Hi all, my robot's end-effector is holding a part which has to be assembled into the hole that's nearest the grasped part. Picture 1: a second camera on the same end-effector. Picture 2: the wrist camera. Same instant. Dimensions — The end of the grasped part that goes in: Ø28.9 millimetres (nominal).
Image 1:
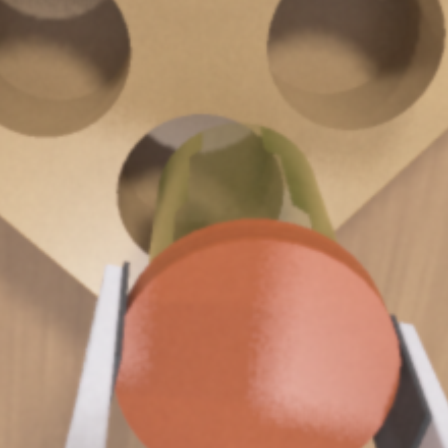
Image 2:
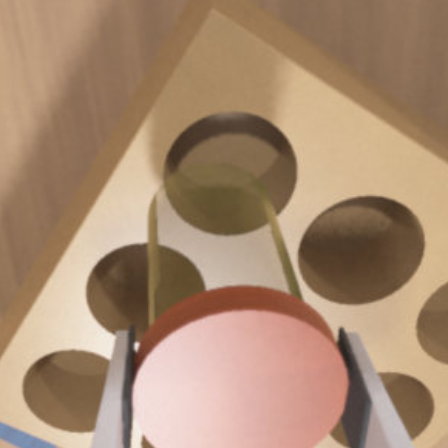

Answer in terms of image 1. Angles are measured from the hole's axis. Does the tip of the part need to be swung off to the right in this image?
No.
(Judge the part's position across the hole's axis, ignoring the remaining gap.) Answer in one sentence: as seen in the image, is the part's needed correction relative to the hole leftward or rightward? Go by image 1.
Its needed correction is leftward.
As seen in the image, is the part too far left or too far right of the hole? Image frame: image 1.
Too far right
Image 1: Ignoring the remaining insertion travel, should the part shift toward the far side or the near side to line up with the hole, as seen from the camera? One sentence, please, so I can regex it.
It should shift toward the far side.
